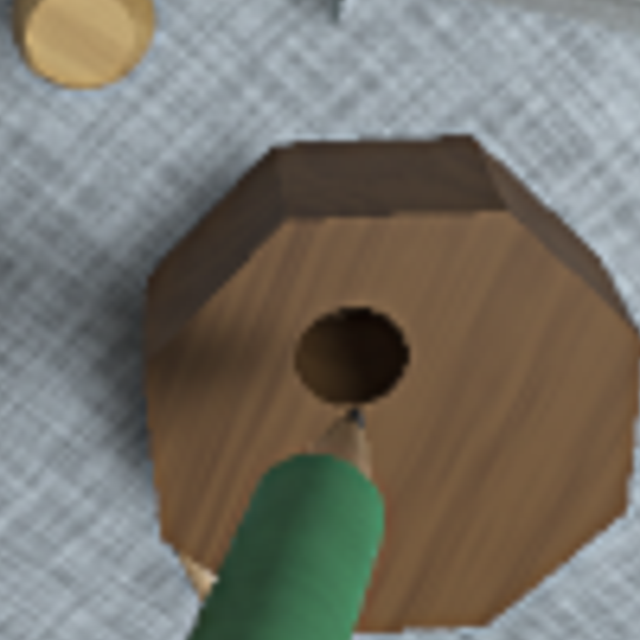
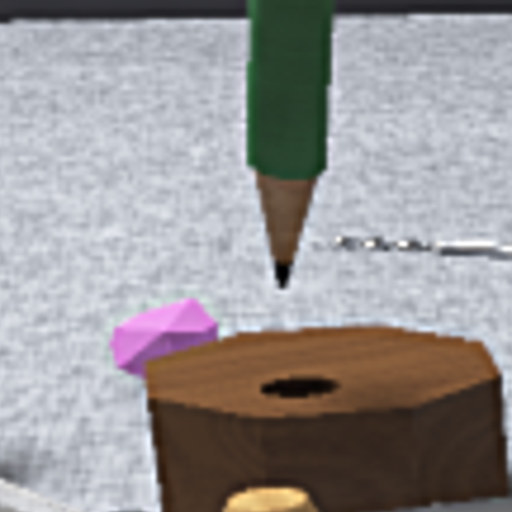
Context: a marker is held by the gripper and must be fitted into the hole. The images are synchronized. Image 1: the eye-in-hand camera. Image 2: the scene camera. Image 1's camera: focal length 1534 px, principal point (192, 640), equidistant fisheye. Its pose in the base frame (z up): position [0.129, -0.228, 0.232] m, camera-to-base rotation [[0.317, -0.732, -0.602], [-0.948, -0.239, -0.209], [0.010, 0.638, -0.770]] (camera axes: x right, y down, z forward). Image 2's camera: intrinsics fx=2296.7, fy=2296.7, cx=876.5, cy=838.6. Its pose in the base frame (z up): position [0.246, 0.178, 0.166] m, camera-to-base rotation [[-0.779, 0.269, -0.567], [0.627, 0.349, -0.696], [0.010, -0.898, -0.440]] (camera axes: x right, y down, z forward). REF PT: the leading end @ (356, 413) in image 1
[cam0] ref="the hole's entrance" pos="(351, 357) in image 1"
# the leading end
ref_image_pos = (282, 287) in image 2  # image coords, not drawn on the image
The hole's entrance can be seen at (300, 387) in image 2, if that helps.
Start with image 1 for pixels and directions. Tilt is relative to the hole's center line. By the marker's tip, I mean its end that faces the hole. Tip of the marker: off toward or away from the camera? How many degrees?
Away, 8°
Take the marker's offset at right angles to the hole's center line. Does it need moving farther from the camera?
Yes.
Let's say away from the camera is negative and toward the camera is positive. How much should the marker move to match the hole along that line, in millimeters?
-4.3 mm
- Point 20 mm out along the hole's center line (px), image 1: (365, 427)
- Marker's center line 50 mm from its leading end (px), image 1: (280, 612)
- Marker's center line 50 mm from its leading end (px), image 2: (289, 59)
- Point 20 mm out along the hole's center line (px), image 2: (290, 296)
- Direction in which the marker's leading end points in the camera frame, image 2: [-0.19, 0.77, 0.61]
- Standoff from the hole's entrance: 22.7 mm
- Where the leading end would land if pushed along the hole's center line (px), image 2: (292, 392)
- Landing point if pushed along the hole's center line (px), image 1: (340, 334)
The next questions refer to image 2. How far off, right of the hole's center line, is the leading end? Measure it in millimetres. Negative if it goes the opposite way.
-1.7
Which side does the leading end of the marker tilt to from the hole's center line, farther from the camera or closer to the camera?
Farther
